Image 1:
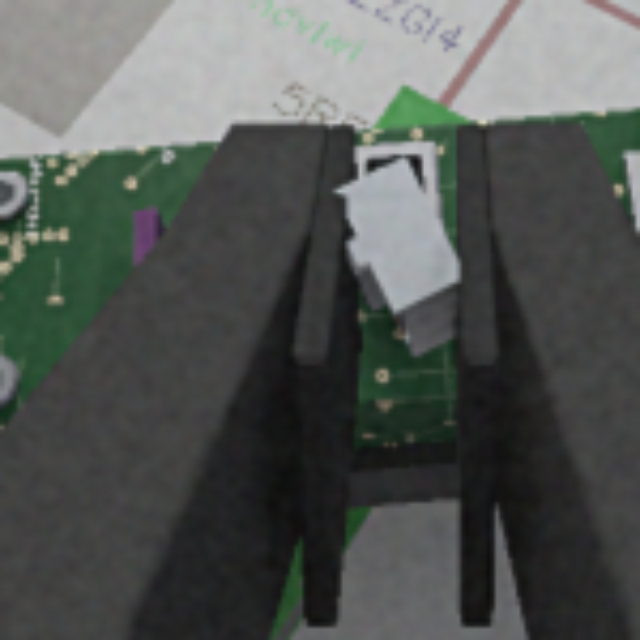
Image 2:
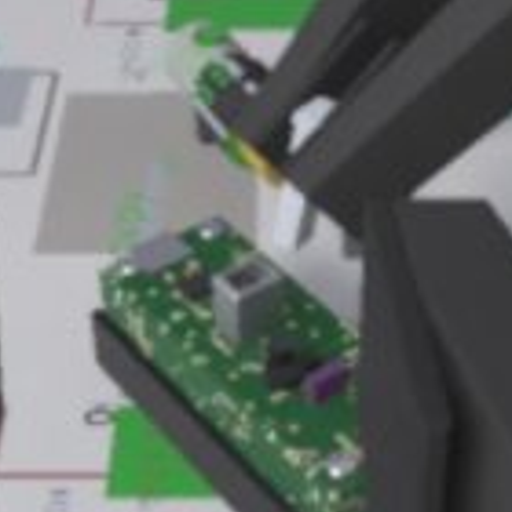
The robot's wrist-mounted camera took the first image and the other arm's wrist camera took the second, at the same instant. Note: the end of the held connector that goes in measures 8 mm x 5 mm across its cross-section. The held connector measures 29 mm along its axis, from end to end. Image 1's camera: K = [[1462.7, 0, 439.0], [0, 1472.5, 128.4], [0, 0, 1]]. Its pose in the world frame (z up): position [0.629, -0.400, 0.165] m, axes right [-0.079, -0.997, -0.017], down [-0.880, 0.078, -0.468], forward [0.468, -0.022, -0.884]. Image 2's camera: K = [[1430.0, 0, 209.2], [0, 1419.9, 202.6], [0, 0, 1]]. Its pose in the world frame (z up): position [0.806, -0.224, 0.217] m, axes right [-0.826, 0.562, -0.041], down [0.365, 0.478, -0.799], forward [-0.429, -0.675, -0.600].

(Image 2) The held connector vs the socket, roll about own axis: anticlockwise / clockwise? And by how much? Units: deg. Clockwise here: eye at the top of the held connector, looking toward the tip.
Anticlockwise, 22°
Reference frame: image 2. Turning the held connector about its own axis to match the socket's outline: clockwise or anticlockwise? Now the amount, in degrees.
Clockwise, 22°
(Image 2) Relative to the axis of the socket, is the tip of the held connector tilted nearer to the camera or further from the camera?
Nearer
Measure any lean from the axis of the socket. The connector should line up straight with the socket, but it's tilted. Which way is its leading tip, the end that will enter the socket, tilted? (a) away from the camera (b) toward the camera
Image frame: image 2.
b
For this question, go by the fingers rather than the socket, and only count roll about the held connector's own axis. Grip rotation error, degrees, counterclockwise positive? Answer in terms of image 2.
+26°
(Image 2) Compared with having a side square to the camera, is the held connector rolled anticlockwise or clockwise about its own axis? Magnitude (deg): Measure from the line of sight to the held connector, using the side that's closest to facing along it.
Hard to tell from this view: somewhere between 30° clockwise and 2° anticlockwise. I'd look again from closer, or from another side.
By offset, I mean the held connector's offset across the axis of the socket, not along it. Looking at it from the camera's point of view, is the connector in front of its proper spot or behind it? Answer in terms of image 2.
behind
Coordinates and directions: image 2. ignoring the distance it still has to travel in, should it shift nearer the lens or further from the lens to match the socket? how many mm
nearer the lens, 8 mm
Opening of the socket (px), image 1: [396, 195]
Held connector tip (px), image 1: [419, 304]
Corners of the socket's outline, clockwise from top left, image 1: [364, 157], [421, 153], [428, 234], [369, 239]
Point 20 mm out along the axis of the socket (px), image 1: [385, 90]
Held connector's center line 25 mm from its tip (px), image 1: [403, 246]
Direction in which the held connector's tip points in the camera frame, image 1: [0.03, 0.28, 0.96]
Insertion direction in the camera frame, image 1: [0.02, 0.47, 0.88]
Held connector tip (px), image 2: [292, 240]
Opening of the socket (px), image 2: [248, 275]
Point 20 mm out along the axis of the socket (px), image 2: [245, 192]
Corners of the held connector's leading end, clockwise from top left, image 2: [271, 243], [292, 228], [313, 238], [293, 254]
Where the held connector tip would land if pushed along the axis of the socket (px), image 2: [292, 249]
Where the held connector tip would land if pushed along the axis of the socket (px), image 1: [420, 312]
